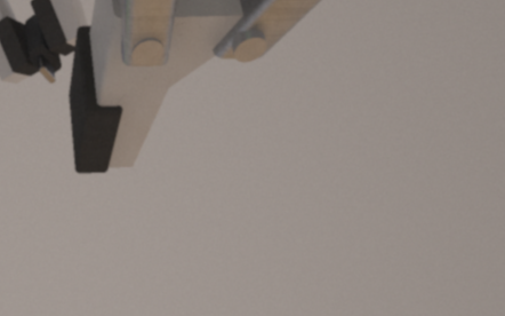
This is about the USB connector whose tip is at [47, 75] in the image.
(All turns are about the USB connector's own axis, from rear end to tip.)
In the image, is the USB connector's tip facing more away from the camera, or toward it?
Toward
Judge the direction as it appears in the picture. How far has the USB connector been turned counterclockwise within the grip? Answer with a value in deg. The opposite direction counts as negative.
6
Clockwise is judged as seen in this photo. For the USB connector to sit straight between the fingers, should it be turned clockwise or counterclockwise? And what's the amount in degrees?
Clockwise, 6°
